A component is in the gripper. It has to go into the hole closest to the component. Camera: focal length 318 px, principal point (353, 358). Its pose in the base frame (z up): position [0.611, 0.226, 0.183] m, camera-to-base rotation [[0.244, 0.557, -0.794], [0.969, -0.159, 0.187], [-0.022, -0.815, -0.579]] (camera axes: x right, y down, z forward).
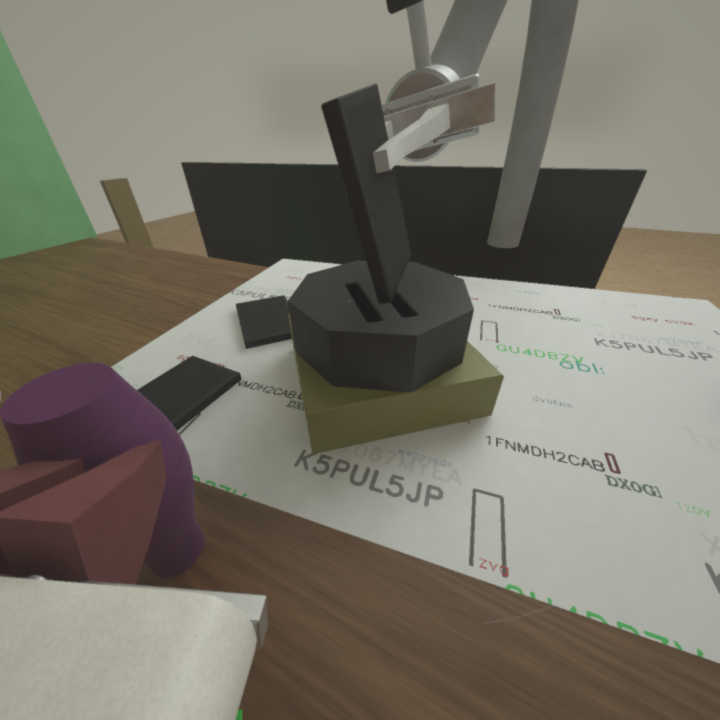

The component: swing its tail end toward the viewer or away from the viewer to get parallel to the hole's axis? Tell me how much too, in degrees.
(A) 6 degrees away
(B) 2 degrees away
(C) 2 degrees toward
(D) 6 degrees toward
A
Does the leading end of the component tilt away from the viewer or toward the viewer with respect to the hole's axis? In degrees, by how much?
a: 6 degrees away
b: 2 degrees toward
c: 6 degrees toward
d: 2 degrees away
a
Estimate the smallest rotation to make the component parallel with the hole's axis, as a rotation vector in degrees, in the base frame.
[-16, 0, 0]
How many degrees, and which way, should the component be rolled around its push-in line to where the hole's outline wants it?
34° counterclockwise.
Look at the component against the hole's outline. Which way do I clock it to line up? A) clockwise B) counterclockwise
B
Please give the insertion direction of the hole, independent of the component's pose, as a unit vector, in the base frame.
[0.00, 0.00, -1.00]
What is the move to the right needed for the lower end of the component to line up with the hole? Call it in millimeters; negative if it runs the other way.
-1.4
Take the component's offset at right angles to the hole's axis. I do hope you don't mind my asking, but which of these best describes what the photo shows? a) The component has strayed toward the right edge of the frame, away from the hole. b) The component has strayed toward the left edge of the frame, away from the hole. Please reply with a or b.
a
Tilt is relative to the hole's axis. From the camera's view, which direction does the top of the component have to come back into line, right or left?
Right
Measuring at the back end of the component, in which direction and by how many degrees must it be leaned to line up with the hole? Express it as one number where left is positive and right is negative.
-15°
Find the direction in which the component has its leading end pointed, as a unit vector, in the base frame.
[0.00, 0.28, -0.96]
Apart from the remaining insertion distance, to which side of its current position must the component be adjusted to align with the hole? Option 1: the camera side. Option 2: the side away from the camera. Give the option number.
2
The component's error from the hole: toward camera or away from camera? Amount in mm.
Toward camera, 7.1 mm.
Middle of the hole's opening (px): (393, 295)
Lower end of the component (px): (396, 277)
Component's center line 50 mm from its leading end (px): (378, 200)
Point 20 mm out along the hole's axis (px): (394, 268)
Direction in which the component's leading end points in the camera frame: [0.30, 0.74, 0.61]
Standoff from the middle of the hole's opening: 16.5 mm
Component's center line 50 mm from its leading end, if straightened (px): (401, 195)
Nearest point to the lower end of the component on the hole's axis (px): (394, 273)
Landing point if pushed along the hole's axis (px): (395, 300)
